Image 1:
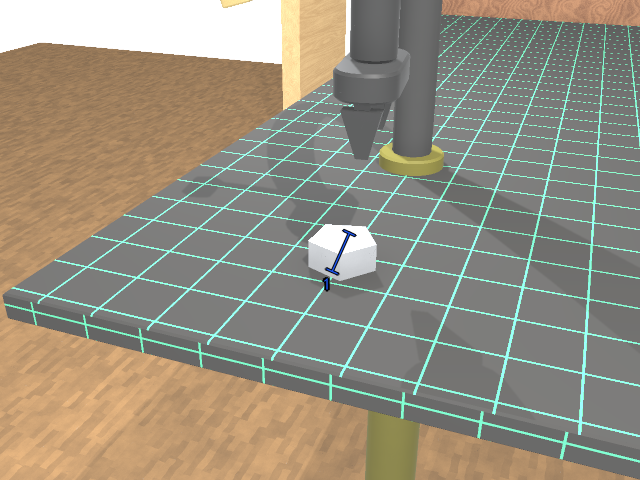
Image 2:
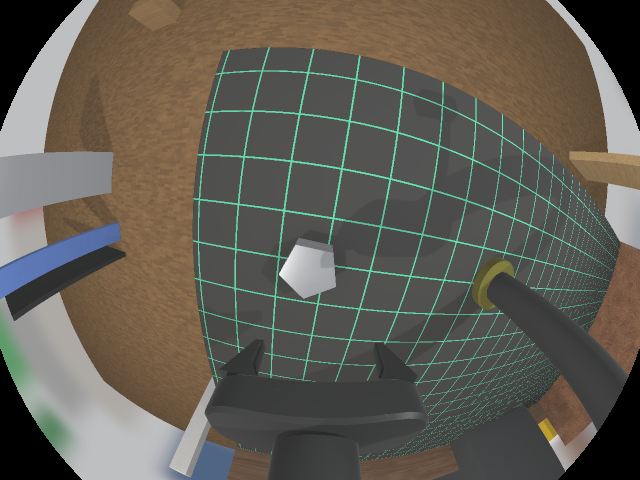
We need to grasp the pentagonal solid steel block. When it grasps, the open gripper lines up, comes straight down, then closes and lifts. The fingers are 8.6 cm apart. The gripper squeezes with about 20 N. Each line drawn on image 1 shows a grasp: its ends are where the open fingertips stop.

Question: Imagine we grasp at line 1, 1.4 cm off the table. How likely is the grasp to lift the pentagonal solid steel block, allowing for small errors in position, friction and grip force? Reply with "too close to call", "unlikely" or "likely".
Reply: likely
